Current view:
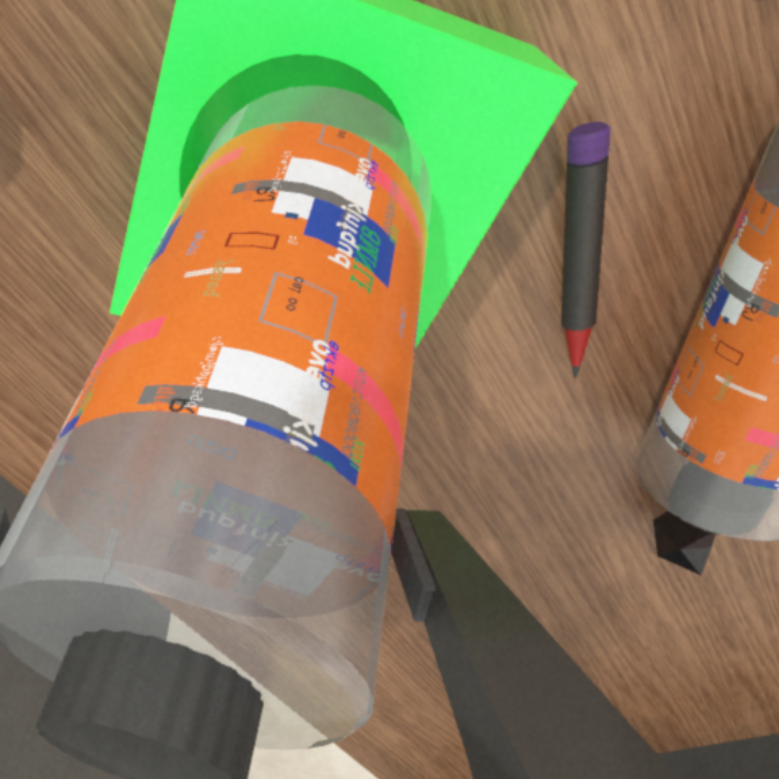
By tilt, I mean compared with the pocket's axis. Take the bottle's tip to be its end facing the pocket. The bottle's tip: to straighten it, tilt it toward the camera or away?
Away, by 9°.

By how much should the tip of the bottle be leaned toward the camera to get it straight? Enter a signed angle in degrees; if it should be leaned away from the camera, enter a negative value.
-9°

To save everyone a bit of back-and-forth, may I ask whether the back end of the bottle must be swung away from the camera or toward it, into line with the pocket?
Toward

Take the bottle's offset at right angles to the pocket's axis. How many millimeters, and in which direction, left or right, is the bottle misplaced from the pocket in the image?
5.0 mm, right

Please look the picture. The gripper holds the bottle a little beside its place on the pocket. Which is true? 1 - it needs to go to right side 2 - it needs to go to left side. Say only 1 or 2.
2

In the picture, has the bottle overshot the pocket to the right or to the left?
It has overshot to the right.

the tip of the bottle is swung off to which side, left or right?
right

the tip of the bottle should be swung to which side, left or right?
left

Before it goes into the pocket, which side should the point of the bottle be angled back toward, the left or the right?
It should be angled back toward the left.
